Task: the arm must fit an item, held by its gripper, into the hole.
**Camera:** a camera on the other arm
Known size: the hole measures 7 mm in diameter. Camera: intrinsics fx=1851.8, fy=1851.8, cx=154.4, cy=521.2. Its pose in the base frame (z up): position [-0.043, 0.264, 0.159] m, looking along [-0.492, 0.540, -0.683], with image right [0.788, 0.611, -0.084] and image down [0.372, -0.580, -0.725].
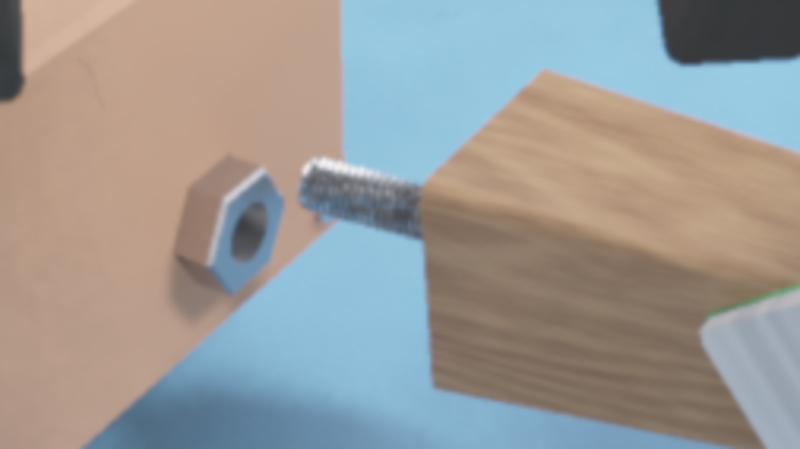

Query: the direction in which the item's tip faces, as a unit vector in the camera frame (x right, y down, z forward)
[-0.78, -0.31, 0.53]

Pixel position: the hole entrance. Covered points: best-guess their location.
(249, 233)

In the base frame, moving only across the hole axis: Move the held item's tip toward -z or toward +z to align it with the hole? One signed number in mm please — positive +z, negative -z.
-1.7

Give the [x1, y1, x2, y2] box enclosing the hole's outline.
[230, 202, 268, 264]

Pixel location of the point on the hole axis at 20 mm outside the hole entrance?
(407, 290)

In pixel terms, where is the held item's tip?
(311, 183)

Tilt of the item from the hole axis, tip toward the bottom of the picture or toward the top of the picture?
down

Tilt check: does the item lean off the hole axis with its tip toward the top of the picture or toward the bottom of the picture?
down

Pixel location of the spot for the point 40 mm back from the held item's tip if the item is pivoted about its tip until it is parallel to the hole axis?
(646, 298)

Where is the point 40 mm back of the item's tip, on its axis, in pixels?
(650, 272)

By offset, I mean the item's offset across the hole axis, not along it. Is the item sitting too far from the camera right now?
Yes

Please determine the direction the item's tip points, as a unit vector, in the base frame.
[-1.00, -0.01, -0.07]

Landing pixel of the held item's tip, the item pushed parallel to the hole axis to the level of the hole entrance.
(297, 179)

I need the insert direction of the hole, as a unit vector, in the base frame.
[-1.00, 0.00, 0.00]

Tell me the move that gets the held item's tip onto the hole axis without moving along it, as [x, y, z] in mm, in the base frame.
[0.0, -9.2, -1.7]

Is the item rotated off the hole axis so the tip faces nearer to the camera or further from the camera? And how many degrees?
further, 2°

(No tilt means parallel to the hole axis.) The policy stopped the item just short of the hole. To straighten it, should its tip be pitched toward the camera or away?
Its tip should be pitched toward the camera.

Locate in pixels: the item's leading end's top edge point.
(318, 157)
